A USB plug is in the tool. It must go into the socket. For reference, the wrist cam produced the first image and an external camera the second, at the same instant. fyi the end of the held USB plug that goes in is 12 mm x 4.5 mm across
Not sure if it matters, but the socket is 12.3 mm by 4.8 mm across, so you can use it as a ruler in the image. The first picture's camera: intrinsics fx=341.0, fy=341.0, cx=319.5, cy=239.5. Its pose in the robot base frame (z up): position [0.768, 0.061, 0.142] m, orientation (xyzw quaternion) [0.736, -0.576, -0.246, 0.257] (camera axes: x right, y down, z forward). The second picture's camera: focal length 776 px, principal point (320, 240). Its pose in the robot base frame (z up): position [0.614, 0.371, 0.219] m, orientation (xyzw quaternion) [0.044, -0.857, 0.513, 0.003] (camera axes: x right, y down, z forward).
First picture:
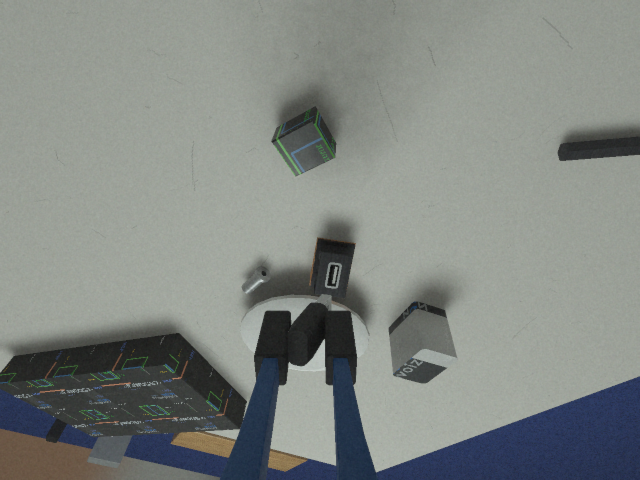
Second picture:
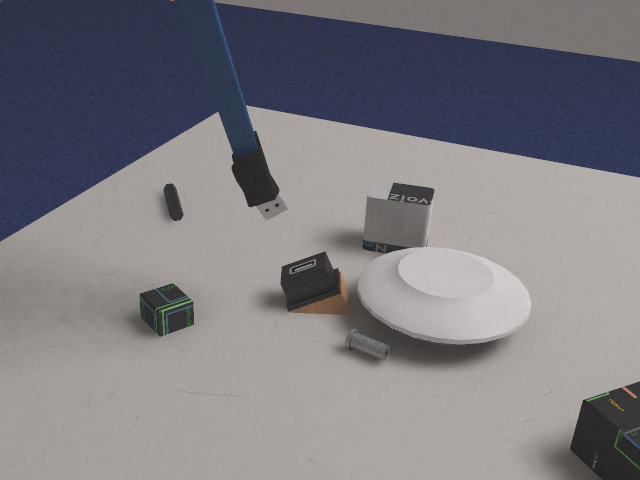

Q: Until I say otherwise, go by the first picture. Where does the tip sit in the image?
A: (326, 307)

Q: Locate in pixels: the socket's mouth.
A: (333, 275)

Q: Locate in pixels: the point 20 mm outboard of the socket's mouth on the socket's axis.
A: (334, 292)

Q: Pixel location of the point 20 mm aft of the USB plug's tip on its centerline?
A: (311, 328)

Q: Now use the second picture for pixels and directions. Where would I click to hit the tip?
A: (276, 212)

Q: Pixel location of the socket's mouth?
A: (302, 266)

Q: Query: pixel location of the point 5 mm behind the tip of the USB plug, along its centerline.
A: (271, 205)

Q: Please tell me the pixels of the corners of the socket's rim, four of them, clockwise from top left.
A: (291, 268), (314, 260), (314, 265), (291, 273)

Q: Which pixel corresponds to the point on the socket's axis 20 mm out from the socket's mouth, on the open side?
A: (287, 234)

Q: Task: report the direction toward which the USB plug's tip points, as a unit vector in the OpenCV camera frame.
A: [0.38, 0.62, 0.69]

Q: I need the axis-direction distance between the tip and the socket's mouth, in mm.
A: 34.9

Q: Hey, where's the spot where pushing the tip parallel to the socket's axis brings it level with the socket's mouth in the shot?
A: (303, 270)

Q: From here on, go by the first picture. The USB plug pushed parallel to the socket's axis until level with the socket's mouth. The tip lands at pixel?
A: (325, 275)

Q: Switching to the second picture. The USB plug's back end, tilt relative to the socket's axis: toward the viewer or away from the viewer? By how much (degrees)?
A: 17° toward

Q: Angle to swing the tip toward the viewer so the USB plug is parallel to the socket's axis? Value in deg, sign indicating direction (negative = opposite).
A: +17

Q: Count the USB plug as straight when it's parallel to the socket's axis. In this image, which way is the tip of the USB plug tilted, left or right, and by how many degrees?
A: Right, 6 degrees

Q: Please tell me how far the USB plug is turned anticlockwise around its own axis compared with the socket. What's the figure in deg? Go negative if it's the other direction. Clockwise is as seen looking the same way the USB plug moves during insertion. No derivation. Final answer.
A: +9

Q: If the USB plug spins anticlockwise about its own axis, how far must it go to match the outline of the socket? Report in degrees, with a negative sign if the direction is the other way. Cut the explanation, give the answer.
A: -9

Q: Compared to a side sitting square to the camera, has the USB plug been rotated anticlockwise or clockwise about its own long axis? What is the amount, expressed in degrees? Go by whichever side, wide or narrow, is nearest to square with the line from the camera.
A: 8° clockwise

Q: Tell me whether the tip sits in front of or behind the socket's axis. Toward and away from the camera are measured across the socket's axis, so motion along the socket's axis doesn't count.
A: in front

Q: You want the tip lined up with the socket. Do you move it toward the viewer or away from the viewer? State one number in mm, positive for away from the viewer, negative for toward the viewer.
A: +4.2

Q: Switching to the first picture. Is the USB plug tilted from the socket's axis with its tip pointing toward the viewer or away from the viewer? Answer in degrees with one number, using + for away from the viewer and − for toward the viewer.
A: +6

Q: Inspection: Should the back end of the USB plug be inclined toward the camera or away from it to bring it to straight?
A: The back end should be inclined 6° away from the camera.
